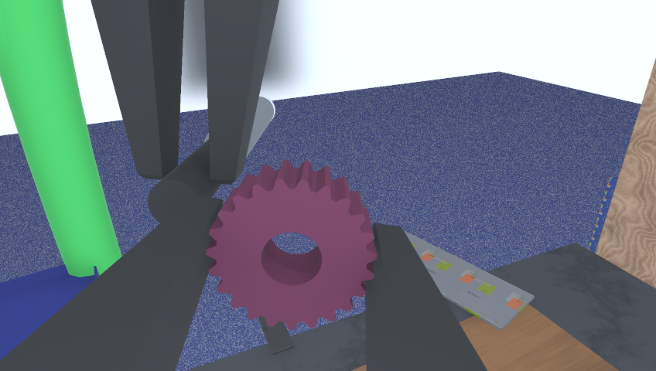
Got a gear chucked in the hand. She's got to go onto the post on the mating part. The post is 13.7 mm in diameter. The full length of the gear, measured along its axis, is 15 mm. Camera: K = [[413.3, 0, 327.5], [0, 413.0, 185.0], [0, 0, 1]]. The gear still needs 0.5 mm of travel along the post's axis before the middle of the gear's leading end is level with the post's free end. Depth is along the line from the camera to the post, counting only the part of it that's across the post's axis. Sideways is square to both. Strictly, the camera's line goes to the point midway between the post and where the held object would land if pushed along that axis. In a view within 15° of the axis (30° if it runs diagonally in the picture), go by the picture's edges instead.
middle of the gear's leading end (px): (296, 230)
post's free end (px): (174, 204)
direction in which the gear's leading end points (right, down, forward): [0.00, -0.34, 0.94]
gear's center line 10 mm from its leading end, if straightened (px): (293, 249)
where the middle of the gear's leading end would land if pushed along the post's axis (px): (296, 230)

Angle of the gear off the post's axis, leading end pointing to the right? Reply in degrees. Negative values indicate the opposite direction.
0
